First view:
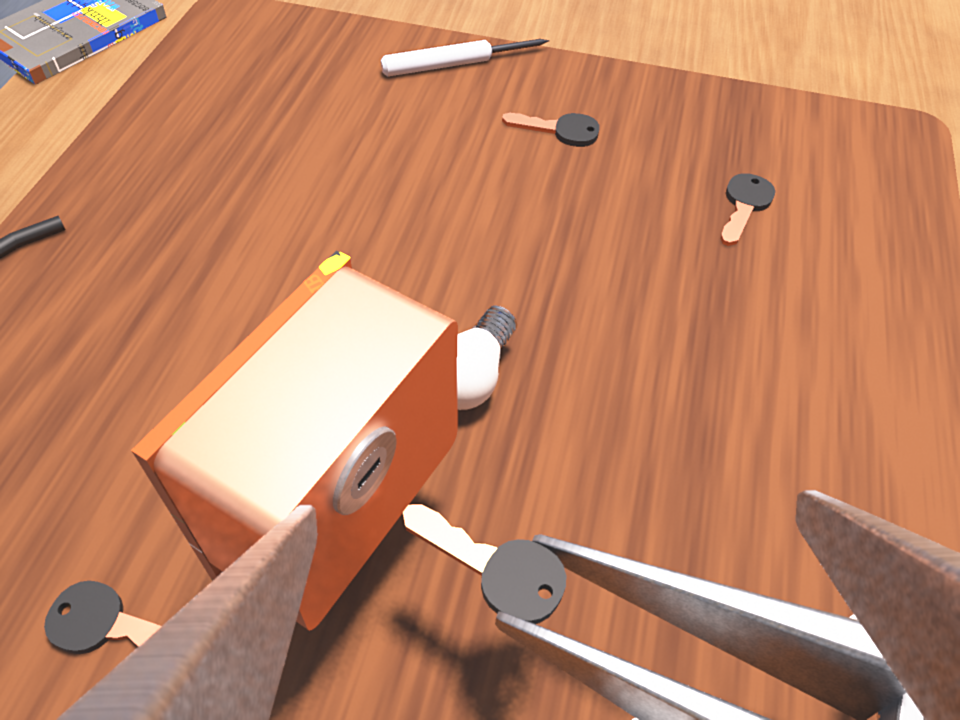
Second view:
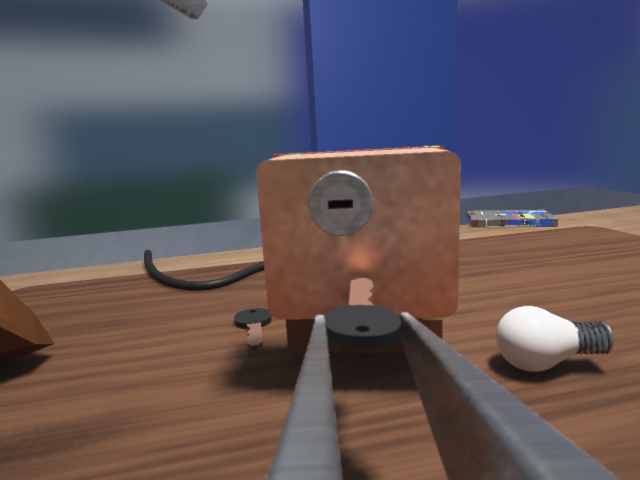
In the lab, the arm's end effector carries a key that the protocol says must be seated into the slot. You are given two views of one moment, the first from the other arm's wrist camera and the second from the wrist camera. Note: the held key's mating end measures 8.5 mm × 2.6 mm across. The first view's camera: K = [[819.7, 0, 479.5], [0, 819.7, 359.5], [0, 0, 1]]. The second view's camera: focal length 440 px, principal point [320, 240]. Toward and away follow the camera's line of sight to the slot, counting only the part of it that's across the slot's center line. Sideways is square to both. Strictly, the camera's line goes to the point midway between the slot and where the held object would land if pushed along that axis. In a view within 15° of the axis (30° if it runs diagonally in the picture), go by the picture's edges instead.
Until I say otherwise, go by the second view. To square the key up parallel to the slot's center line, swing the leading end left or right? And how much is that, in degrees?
0 degrees
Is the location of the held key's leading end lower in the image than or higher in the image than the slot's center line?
lower
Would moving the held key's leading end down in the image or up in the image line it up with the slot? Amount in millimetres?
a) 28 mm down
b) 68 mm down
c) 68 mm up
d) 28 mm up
d
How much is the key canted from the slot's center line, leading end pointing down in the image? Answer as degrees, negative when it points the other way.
0
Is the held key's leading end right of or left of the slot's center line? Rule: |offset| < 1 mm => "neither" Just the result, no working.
right
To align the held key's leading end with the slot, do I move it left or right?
left
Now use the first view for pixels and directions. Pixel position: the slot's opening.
[369, 473]
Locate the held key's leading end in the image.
[406, 510]
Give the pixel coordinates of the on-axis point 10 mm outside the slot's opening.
[402, 492]
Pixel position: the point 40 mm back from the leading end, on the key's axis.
[530, 585]
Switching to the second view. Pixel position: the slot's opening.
[340, 204]
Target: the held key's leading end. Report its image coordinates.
[362, 281]
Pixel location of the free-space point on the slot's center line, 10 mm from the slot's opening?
[338, 208]
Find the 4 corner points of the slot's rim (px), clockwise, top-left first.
[327, 200], [352, 199], [353, 208], [328, 209]
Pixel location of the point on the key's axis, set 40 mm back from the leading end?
[362, 328]
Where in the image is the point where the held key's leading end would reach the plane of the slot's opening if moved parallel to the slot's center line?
[362, 277]
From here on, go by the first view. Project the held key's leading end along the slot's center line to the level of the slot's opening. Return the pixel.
[393, 503]
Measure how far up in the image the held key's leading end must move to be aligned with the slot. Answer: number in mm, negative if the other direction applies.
+4
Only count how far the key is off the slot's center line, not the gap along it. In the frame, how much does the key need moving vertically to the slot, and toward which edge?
4 mm, toward the top edge
